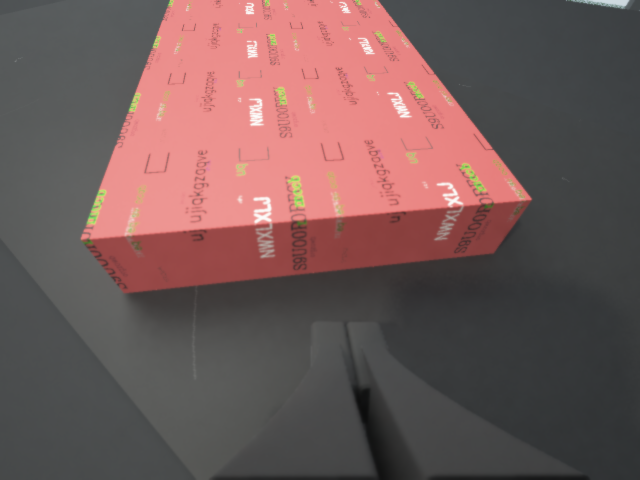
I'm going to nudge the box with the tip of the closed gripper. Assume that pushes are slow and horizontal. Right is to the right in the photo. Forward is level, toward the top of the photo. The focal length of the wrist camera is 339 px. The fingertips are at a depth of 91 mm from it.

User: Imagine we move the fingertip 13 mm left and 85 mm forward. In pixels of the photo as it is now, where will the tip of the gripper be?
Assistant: (306, 146)

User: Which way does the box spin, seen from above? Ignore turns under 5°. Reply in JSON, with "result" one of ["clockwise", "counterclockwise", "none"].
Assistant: {"result": "none"}

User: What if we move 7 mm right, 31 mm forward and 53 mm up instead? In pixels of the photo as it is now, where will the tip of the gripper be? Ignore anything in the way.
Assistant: (397, 90)

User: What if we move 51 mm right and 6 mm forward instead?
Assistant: (524, 320)

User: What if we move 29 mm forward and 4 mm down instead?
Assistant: (339, 260)

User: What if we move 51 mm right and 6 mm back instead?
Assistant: (541, 362)

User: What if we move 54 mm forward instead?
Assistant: (338, 197)
